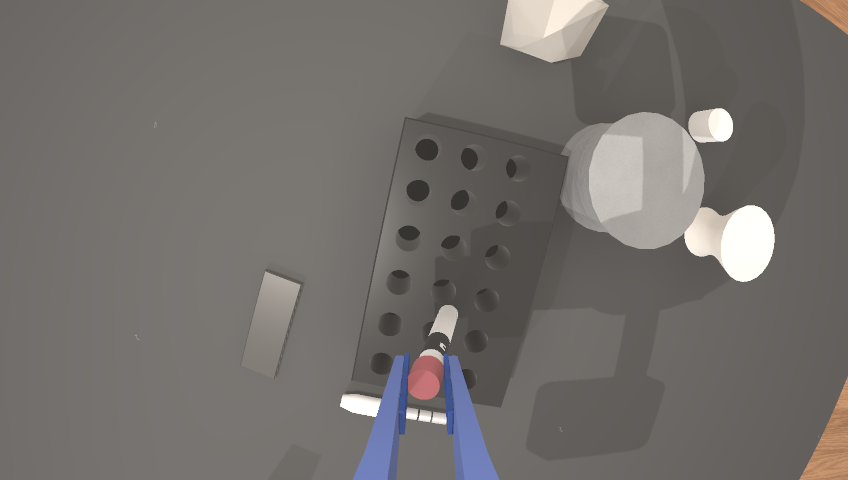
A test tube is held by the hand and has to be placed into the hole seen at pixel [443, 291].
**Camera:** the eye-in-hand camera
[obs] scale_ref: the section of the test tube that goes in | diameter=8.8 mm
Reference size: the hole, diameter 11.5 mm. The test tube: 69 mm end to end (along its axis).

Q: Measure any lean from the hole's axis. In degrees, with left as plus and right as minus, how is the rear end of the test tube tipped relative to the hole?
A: +10.3°

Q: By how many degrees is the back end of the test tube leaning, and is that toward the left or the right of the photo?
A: 10.3°, toward the left.

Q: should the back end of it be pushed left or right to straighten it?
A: right

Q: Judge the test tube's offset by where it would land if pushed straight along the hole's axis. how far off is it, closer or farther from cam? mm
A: farther, 10 mm
